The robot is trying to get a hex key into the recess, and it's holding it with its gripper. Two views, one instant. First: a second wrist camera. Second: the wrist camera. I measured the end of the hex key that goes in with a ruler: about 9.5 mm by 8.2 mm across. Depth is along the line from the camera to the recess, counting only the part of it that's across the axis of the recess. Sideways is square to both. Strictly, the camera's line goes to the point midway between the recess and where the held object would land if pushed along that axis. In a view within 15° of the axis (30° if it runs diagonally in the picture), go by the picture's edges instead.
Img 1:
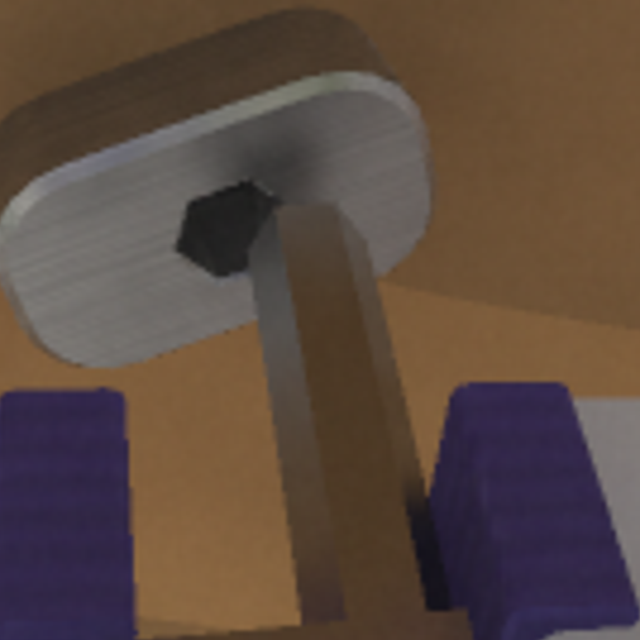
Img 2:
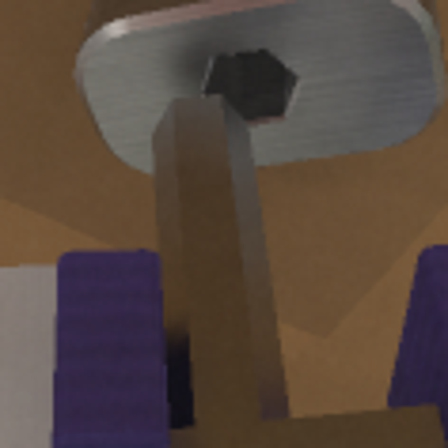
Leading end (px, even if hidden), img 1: (305, 241)
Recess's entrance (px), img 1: (234, 233)
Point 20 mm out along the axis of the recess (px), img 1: (300, 389)
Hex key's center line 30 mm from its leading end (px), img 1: (360, 523)
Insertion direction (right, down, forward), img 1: [-0.16, -0.72, 0.68]
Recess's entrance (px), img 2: (250, 89)
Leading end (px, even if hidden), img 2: (199, 126)
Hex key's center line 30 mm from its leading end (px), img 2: (221, 349)
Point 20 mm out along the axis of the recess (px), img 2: (237, 225)
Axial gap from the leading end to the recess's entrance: 4.5 mm
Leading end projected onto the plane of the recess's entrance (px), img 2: (203, 99)
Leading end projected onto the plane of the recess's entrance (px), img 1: (290, 211)

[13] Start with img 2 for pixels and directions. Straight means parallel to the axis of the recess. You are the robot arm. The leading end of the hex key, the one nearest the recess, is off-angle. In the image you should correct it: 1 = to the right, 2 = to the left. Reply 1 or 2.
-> 1

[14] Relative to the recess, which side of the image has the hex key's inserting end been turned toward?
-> Left

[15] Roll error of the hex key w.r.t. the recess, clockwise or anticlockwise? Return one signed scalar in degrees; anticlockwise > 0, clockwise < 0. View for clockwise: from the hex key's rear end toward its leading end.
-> -11

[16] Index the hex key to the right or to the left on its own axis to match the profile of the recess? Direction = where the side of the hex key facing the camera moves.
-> Left

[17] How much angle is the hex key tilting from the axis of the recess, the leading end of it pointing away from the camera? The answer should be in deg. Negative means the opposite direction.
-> 3

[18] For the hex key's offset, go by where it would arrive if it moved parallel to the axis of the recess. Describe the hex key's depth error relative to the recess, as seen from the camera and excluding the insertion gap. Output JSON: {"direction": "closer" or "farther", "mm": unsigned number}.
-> {"direction": "farther", "mm": 2.0}

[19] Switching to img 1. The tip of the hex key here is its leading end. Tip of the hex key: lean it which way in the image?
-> Left

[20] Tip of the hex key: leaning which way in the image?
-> Right
